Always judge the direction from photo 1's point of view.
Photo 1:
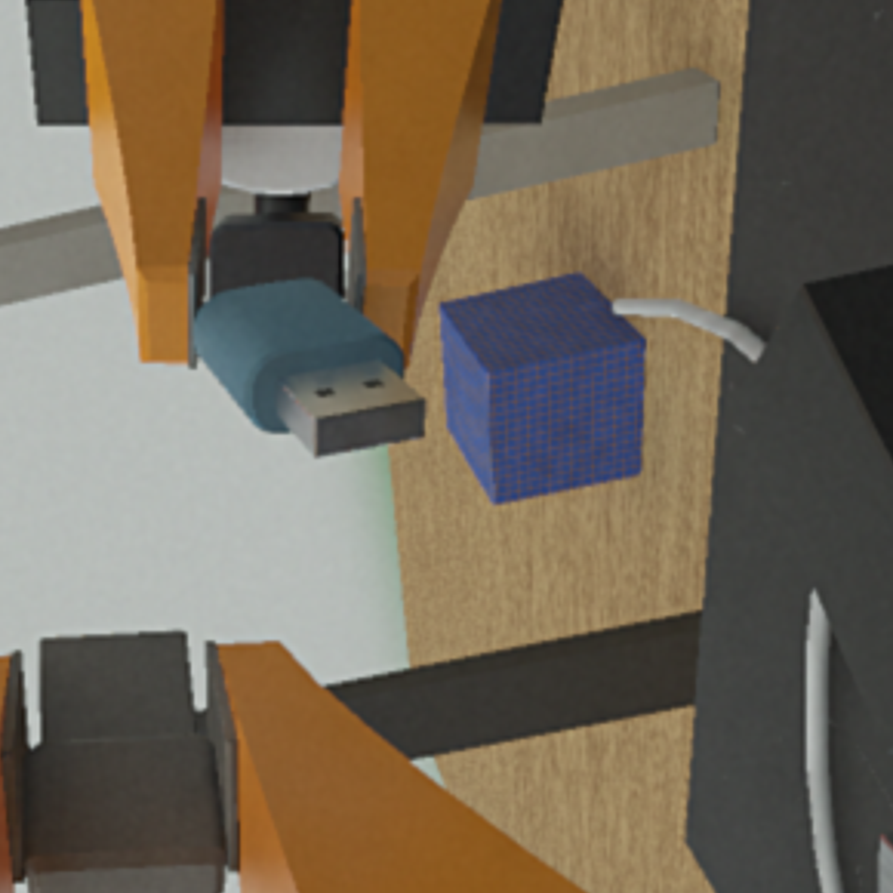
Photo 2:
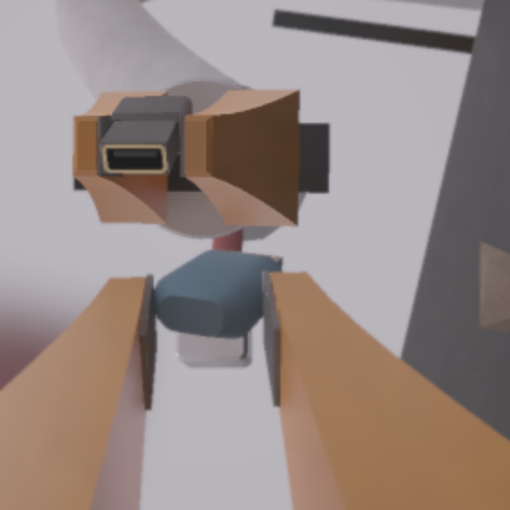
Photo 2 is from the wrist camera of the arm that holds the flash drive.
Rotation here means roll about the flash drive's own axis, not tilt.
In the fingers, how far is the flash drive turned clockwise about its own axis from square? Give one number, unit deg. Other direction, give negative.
-4
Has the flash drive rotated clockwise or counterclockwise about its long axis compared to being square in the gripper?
Counterclockwise
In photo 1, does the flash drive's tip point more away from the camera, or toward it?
Toward
